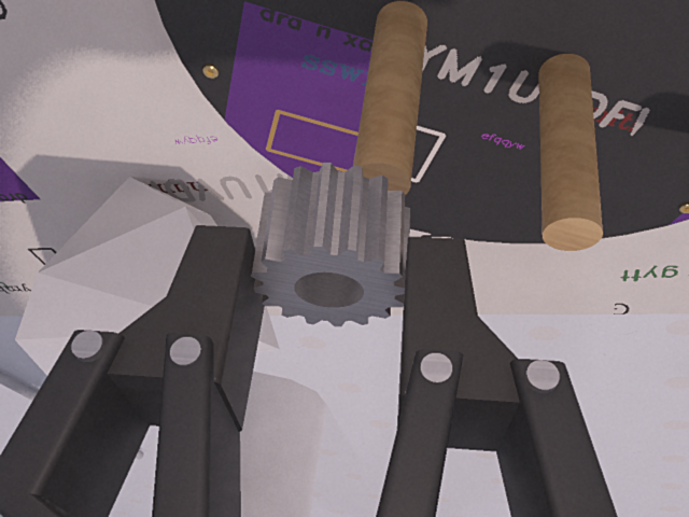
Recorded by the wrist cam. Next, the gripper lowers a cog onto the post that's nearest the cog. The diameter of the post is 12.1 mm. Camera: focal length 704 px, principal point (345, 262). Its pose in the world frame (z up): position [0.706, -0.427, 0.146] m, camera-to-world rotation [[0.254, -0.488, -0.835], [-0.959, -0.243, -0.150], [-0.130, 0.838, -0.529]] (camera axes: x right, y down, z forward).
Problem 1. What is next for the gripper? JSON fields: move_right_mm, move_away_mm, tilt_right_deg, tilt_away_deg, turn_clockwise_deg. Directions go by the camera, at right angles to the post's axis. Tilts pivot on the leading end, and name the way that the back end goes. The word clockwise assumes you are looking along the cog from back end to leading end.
{"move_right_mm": 7.7, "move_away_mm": 2.8, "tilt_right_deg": -4, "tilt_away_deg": 0, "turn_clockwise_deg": 0}
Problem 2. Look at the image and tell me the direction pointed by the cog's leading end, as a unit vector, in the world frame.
[-0.02, 0.06, -1.00]
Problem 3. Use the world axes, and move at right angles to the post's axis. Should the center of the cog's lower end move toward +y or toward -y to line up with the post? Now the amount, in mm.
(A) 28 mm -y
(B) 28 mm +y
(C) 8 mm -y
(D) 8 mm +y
C
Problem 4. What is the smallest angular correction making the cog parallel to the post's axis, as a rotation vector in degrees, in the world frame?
[-3, -1, 0]
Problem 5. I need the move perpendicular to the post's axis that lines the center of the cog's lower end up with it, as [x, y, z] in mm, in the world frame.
[-1.4, -8.1, 0.0]
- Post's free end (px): (380, 182)
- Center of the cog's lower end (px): (336, 210)
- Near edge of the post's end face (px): (384, 163)
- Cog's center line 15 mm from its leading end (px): (330, 278)
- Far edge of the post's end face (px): (377, 200)
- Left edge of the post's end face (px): (351, 178)
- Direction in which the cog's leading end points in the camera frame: [0.07, -0.84, 0.53]
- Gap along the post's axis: 11 mm
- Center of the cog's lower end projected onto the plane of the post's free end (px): (343, 168)
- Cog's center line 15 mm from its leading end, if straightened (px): (325, 278)
